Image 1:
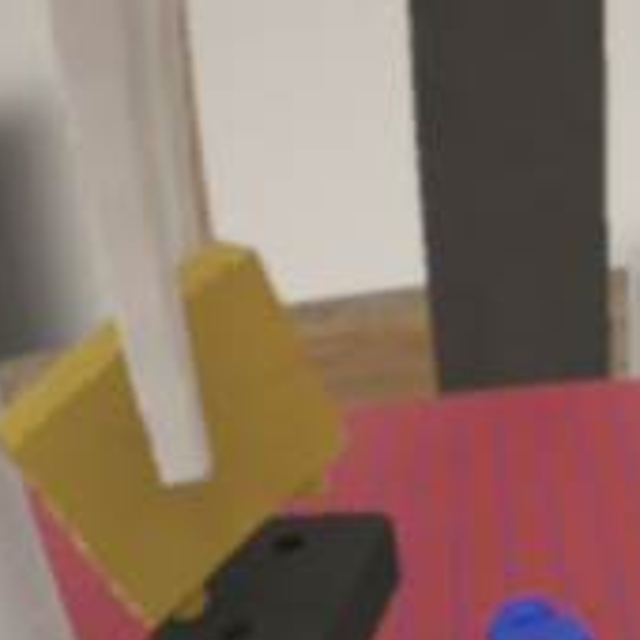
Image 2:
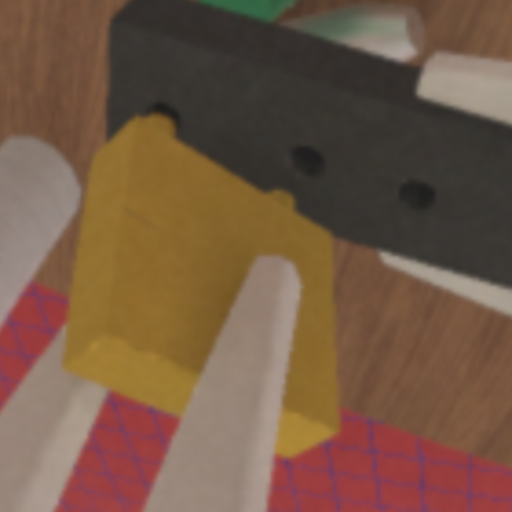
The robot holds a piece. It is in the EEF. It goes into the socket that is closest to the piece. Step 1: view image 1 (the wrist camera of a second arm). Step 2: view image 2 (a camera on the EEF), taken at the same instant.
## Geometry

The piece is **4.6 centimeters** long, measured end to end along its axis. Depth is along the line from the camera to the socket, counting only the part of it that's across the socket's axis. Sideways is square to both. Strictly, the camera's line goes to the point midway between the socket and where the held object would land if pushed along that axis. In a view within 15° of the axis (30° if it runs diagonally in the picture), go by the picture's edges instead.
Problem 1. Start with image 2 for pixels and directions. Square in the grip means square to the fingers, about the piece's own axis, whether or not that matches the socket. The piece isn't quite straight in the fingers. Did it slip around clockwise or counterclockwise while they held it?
It slipped around counterclockwise, 29 degrees.
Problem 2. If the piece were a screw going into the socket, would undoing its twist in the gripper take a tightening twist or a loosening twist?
It would take a tightening twist of 29 degrees.
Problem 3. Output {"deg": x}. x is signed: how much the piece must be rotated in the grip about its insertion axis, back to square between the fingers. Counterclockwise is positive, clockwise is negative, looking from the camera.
{"deg": -29}
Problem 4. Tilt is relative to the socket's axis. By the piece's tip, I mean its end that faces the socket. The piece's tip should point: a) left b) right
b
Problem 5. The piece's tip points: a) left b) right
a
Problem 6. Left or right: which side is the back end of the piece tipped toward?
Right
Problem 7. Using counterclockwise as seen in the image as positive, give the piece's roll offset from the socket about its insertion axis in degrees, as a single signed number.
-38
